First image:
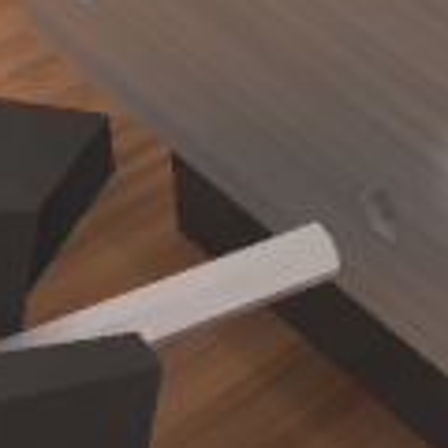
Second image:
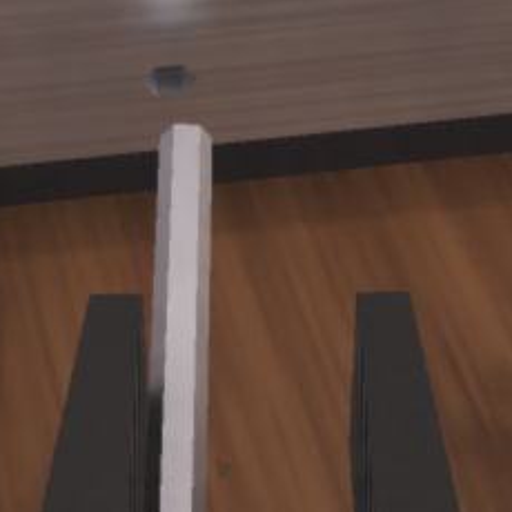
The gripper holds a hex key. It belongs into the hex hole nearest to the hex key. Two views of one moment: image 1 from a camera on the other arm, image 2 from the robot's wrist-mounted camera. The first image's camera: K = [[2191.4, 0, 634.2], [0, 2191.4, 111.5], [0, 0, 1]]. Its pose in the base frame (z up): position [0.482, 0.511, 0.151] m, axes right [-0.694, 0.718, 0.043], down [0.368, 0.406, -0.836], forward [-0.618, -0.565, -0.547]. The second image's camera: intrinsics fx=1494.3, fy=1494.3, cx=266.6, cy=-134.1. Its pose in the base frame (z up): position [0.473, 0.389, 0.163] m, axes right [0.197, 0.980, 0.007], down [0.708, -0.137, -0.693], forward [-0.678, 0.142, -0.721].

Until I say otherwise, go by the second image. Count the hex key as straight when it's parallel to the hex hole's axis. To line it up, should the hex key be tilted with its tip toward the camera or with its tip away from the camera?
Tilt it 2° with its tip away from the camera.

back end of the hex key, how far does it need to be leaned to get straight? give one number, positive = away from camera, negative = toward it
-2°

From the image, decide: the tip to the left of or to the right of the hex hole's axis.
Right

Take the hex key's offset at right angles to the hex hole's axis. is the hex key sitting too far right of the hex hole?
yes

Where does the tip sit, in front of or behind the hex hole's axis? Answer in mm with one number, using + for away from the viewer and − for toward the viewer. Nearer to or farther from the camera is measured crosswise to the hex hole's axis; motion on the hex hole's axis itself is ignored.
+0.4

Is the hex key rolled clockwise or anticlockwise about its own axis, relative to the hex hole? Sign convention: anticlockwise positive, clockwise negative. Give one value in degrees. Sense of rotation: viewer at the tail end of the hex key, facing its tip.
-4

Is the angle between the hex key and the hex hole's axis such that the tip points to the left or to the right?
Right

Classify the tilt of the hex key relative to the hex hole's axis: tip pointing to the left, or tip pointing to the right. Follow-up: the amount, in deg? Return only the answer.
7 degrees right
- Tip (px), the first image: (327, 249)
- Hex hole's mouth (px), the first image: (381, 211)
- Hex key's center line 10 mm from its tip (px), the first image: (214, 292)
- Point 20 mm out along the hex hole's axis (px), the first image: (170, 306)
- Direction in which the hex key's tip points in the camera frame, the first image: [0.82, -0.31, 0.49]
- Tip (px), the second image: (186, 134)
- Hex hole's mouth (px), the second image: (169, 80)
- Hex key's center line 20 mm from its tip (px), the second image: (180, 337)
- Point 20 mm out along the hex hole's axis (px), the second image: (188, 266)
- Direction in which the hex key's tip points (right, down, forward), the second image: [-0.01, -0.74, 0.67]
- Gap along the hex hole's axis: 6.1 mm
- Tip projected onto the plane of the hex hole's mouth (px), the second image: (180, 81)
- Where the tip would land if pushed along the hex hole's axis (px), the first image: (388, 221)
